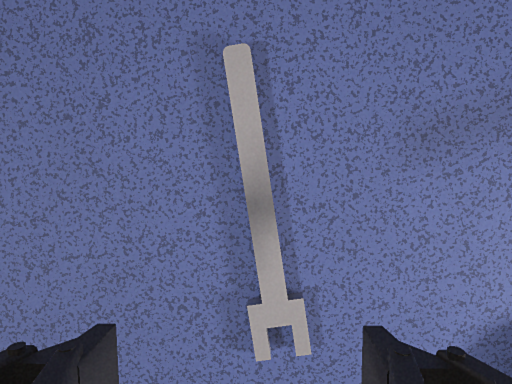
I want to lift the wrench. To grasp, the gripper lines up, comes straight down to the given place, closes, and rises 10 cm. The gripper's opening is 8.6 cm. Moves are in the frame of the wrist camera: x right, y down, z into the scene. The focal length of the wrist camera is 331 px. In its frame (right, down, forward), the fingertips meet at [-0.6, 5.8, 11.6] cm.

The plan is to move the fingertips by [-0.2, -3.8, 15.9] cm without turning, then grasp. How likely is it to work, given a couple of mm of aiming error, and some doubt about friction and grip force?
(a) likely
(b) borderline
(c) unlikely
a

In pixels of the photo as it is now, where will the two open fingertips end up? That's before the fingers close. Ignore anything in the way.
[194, 215] and [298, 215]
